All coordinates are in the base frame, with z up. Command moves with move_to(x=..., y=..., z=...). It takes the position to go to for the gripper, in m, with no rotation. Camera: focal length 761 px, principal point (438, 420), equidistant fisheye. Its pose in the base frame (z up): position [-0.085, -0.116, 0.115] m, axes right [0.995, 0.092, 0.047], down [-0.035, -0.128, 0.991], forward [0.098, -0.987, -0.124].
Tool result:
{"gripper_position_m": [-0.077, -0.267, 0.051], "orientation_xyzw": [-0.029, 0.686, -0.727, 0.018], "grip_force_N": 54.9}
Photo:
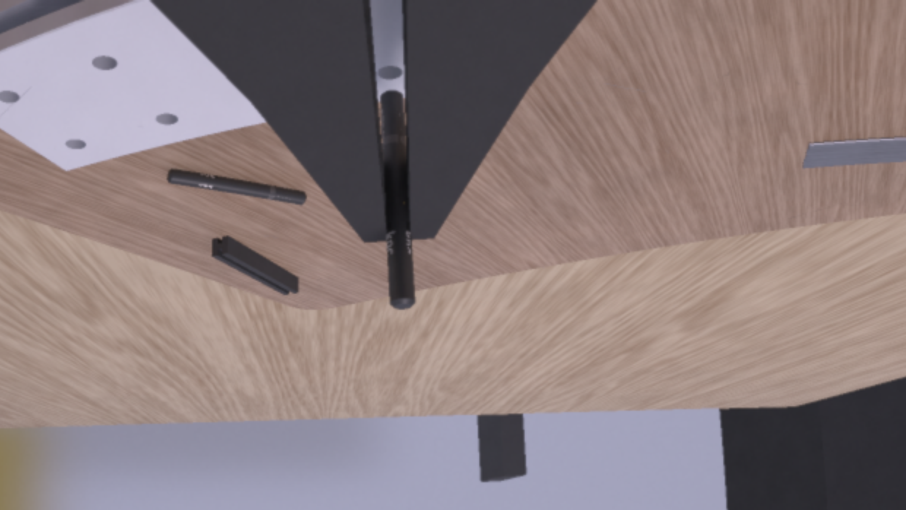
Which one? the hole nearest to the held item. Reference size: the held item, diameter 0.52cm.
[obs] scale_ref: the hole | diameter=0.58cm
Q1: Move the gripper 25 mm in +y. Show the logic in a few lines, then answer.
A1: Now at [-0.077, -0.267, 0.051]
Move by [0.000, 0.025, 0.000]
x: -0.077 + 0.000 = -0.077
y: -0.267 + 0.025 = -0.242
z: 0.051 + 0.000 = 0.051
=> move_to(x=-0.077, y=-0.242, z=0.051)
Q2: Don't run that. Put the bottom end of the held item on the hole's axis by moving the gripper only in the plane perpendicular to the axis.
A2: move_to(x=-0.077, y=-0.268, z=0.051)
